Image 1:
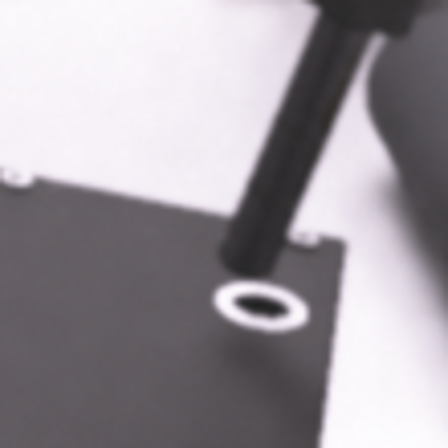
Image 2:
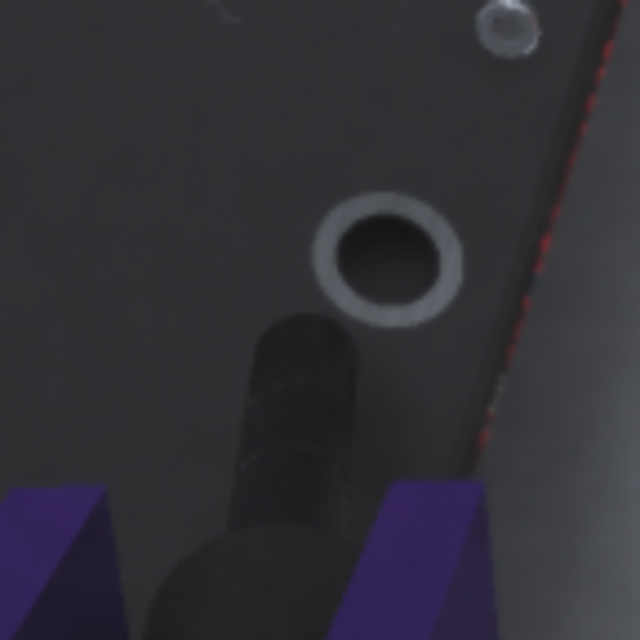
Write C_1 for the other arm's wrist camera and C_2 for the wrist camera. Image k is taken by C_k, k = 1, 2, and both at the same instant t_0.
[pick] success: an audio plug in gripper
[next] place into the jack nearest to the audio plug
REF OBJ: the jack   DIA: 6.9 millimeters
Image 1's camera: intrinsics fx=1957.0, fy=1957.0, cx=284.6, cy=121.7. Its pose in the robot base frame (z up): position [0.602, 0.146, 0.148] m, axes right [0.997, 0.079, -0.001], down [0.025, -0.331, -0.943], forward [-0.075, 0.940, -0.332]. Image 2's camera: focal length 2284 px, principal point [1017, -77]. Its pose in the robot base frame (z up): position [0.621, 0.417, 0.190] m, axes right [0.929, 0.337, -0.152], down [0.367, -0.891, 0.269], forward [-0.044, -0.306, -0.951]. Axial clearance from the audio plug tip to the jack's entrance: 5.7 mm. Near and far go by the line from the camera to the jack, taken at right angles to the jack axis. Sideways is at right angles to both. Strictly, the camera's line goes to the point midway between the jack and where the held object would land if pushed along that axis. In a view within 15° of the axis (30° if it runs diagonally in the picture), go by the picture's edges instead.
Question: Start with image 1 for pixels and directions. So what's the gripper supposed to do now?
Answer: Tilt the audio plug's rear end 11° left and 5° to the near side, pivoting on its tip. Move the audio plug 2.8 mm right and 4.5 mm to the far side. Then push it straight in.
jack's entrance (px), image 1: [261, 306]
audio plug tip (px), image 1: [241, 270]
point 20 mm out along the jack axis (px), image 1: [295, 136]
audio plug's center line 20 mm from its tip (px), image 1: [313, 100]
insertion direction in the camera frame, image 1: [-0.18, 0.92, 0.34]
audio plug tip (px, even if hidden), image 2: [306, 350]
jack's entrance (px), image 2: [388, 260]
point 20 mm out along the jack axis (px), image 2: [306, 424]
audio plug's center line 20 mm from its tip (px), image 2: [286, 524]
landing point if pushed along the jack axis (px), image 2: [329, 306]
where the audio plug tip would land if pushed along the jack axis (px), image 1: [231, 319]
